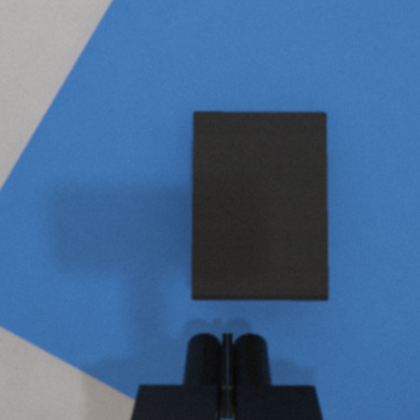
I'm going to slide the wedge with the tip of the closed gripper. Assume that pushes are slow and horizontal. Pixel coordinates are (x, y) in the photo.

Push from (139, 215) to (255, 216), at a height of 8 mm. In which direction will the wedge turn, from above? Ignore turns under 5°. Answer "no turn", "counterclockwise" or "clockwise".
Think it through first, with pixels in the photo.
In the photo, it goes mostly right.
The center of mass is at (257, 219).
The push's line passes through the center of mass.
Pushing right, through the center of mass, slides it with almost no turn.
Answer: no turn
